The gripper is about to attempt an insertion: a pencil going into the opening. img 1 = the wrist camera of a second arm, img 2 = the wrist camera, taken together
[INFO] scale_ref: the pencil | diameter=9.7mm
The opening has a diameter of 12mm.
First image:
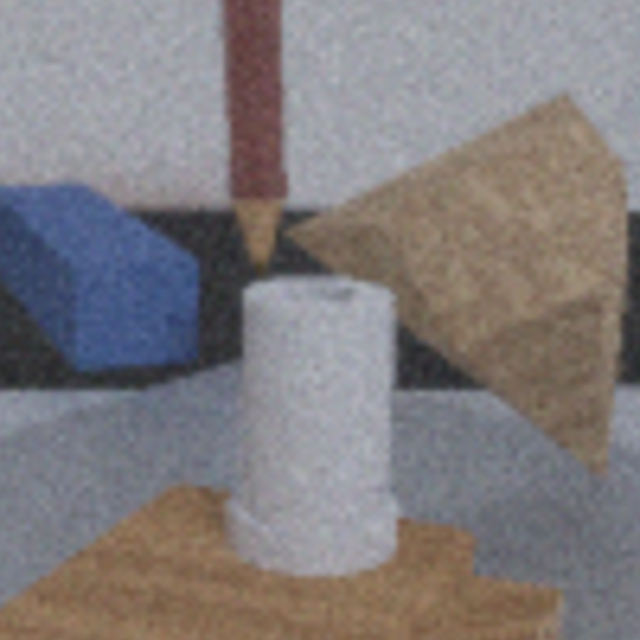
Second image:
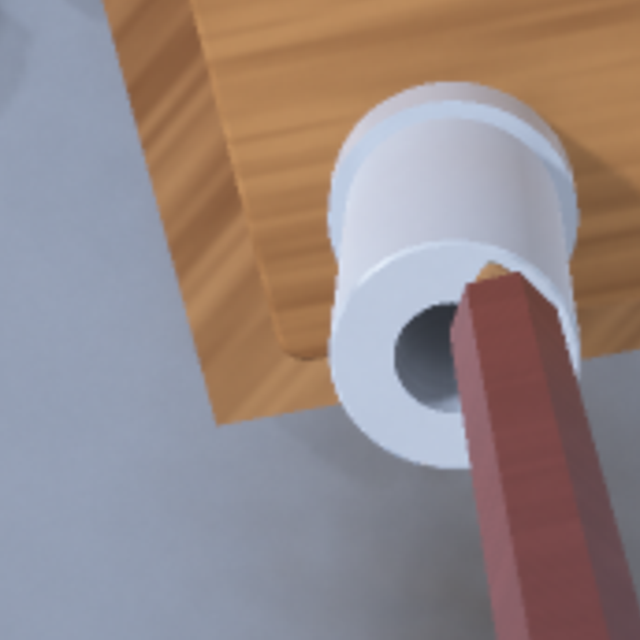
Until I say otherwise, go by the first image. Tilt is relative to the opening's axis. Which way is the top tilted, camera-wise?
Away from the camera.
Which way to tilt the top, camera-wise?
Toward the camera.
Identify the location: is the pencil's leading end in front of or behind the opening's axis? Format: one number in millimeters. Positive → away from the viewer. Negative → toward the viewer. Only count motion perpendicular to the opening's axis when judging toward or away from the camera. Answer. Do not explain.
-8.0
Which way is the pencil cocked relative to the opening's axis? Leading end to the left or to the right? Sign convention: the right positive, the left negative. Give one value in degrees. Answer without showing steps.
3
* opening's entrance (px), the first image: [319, 293]
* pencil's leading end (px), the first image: [260, 276]
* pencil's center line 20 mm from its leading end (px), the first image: [255, 149]
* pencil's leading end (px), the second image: [491, 264]
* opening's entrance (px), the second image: [454, 358]
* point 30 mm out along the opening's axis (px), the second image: [456, 514]
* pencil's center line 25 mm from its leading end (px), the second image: [516, 384]
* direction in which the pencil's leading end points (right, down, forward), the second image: [0.00, -0.29, 0.96]
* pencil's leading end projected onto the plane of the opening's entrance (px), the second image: [490, 246]
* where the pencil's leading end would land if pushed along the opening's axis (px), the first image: [260, 304]
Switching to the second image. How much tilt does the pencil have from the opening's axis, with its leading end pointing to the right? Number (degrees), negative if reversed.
-4
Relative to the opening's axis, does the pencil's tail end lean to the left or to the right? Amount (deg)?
right, 4°
